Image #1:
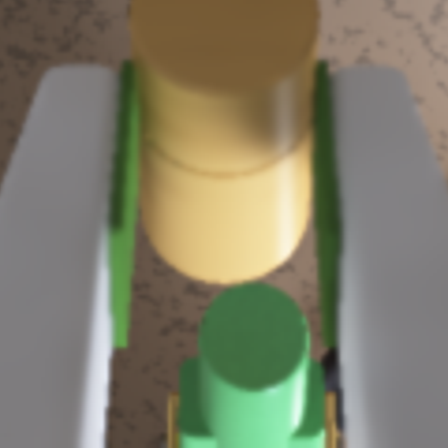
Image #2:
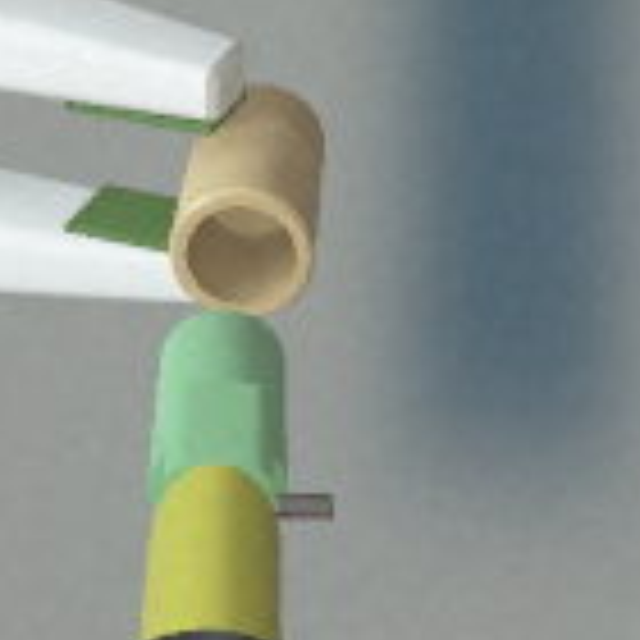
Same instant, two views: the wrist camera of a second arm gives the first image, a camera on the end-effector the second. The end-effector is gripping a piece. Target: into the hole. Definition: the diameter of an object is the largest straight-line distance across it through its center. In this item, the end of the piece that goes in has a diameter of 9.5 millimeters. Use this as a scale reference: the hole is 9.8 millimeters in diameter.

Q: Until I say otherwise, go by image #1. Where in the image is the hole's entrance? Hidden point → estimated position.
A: (224, 203)
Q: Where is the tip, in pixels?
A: (254, 335)
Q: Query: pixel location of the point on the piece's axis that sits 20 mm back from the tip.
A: (250, 424)
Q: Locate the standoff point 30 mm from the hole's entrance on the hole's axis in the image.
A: (224, 386)
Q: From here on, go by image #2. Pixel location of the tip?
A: (223, 360)
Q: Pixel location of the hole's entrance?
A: (241, 256)
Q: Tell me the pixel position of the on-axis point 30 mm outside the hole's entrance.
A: (207, 454)
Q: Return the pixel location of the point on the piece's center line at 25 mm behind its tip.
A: (214, 572)
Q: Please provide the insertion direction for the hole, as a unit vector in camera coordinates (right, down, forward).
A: [0.06, -0.34, 0.94]
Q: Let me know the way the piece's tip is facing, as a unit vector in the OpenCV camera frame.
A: [0.00, -0.35, 0.94]
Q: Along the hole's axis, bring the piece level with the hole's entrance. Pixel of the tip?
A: (245, 230)
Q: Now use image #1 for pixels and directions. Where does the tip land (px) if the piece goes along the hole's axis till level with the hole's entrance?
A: (257, 200)
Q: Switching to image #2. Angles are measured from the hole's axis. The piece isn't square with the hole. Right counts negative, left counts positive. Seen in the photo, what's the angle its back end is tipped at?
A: -4°
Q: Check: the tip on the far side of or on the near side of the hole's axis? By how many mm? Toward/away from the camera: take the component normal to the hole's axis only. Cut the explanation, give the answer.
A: near side, 3 mm
